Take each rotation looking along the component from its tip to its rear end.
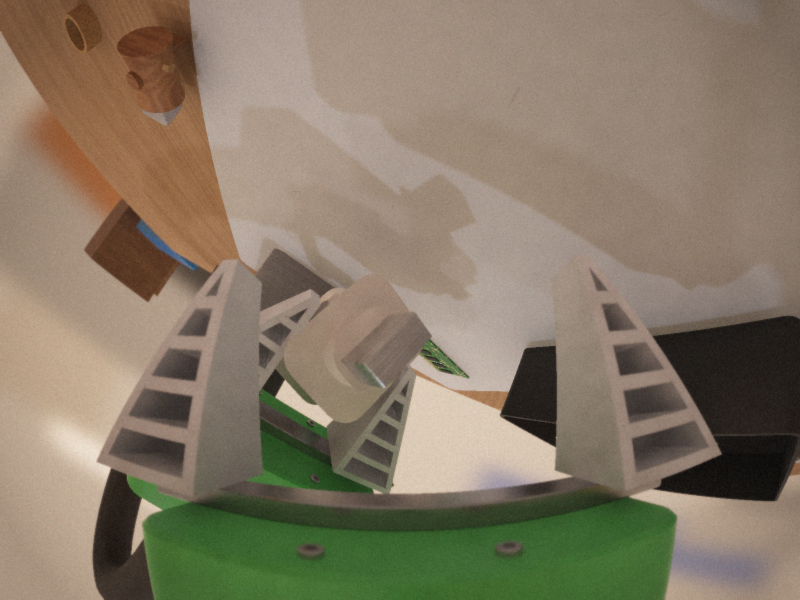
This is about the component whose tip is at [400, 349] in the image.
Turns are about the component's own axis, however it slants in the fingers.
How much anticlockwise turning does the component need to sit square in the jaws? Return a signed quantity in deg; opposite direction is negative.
15
